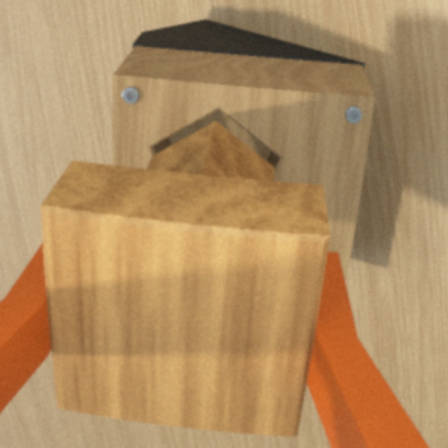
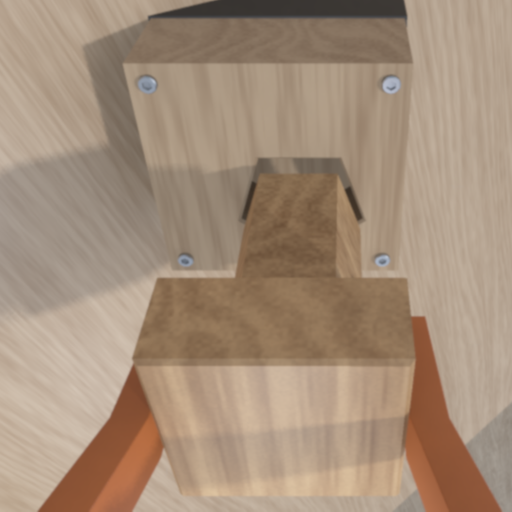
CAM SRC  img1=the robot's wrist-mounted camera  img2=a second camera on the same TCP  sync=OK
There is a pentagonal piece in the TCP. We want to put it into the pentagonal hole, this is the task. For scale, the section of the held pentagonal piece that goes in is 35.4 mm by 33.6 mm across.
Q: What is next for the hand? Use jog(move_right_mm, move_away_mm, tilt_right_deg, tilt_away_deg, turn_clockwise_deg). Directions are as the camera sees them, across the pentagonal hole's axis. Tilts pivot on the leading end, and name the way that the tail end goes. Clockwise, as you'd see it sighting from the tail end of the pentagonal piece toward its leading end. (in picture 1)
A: jog(0.3, -0.1, 0, 2, 0)
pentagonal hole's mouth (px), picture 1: [214, 172]
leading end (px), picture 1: [212, 180]
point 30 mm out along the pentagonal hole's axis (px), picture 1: [204, 224]
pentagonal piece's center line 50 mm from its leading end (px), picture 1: [191, 276]
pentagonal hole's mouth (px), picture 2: [301, 204]
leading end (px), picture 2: [301, 214]
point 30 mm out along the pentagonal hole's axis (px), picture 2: [294, 272]
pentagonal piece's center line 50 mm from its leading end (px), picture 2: [289, 350]
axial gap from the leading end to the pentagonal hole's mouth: 5.2 mm
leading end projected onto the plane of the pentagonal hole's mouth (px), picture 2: [302, 204]
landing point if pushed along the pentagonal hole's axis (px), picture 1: [213, 172]
